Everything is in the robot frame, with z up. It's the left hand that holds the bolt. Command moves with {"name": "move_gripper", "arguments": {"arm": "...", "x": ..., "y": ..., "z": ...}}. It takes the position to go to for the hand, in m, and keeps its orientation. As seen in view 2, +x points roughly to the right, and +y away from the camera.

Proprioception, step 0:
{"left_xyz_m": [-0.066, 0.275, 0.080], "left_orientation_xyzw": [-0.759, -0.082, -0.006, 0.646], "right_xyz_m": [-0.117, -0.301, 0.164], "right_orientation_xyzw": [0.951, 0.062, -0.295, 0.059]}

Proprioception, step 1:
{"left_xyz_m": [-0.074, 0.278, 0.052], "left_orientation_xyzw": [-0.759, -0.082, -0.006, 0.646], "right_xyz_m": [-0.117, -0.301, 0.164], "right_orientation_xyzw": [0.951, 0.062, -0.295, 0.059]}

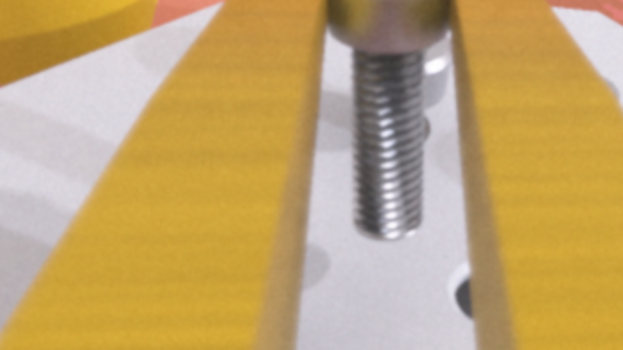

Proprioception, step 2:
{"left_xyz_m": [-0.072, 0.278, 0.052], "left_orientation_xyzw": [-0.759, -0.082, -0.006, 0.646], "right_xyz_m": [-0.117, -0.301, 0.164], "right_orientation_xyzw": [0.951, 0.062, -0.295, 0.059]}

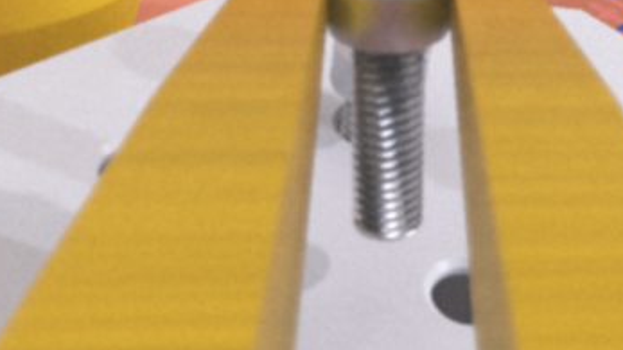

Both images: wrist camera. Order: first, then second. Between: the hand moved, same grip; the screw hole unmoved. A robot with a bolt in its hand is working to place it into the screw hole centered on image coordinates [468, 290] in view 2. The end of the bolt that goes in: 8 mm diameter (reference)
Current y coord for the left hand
0.278 m
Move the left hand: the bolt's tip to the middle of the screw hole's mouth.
{"name": "move_gripper", "arguments": {"arm": "left", "x": -0.062, "y": 0.277, "z": 0.045}}
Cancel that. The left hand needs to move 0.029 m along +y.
{"name": "move_gripper", "arguments": {"arm": "left", "x": -0.072, "y": 0.307, "z": 0.052}}
